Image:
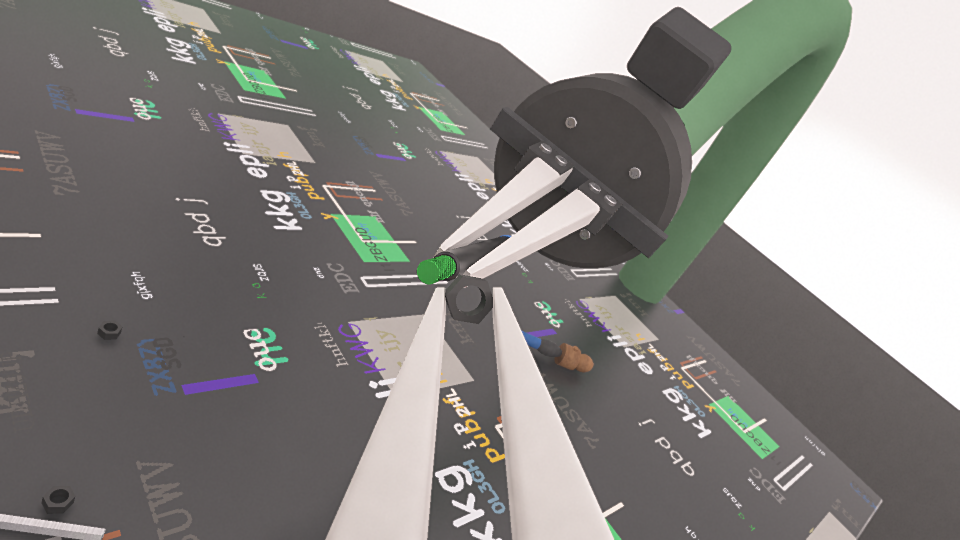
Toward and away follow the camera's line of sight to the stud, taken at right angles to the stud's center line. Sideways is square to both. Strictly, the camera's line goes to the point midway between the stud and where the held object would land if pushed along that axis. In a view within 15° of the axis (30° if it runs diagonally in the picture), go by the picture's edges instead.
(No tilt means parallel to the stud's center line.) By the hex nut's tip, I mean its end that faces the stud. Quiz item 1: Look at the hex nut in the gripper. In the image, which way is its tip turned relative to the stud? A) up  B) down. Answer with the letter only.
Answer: A
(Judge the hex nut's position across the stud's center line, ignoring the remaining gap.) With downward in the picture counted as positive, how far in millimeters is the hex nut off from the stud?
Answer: +8.8 mm
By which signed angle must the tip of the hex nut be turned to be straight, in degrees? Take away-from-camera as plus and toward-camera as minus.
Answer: -25°
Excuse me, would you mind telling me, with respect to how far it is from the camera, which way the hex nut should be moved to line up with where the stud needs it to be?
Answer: Farther from the camera
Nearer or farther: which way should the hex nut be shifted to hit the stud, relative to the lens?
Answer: Farther
